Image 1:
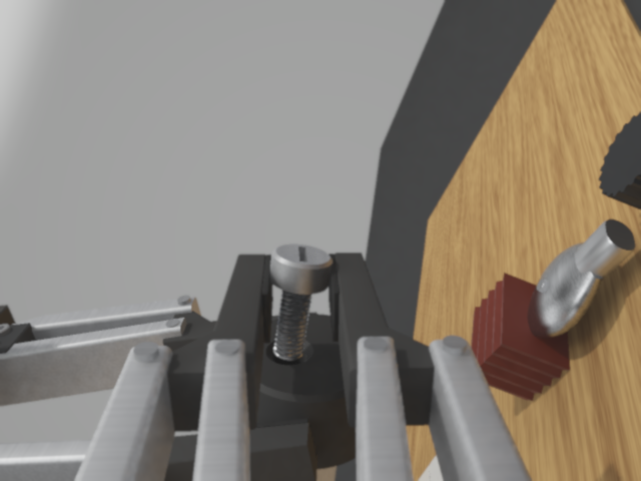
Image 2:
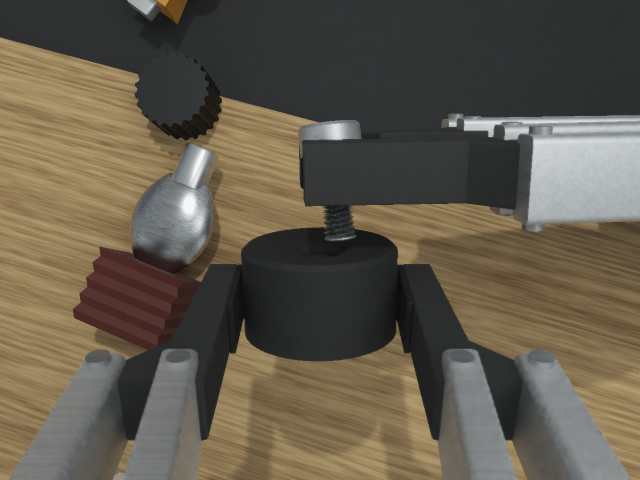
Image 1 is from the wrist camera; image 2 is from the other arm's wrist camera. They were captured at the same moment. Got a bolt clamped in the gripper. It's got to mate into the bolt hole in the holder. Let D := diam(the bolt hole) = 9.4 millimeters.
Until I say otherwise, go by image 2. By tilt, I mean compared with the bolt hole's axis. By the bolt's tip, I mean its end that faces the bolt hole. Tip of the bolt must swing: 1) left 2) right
1
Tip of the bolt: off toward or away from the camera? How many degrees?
Toward, 8°
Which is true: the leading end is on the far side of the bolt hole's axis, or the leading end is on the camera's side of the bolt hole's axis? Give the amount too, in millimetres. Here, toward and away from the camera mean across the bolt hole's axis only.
0.2 mm to the far side
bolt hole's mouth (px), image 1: [289, 350]
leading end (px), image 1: [288, 352]
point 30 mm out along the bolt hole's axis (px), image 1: [287, 252]
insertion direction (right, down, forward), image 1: [0.00, 0.91, 0.42]
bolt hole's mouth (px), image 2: [321, 249]
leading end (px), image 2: [340, 238]
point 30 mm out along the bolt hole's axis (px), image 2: [319, 127]
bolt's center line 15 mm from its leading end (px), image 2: [334, 178]
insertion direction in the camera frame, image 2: [0.01, 0.97, 0.25]
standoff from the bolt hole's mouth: 2.7 mm
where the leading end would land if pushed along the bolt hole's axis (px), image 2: [340, 249]
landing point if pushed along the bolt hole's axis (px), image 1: [288, 361]
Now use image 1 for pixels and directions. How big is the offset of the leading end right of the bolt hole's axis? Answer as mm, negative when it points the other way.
-0.4
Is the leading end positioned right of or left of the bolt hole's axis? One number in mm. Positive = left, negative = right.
0.4
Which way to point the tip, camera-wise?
Away from the camera.
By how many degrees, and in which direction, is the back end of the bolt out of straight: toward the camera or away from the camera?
5°, away from the camera
